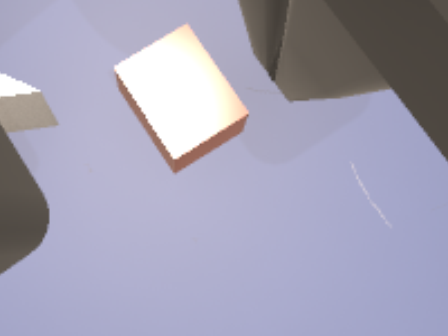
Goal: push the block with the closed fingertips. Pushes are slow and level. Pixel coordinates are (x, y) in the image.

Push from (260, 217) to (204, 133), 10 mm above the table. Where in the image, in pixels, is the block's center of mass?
(180, 100)

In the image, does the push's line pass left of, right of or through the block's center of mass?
Through it

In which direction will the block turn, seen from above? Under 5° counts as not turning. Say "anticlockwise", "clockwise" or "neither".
neither
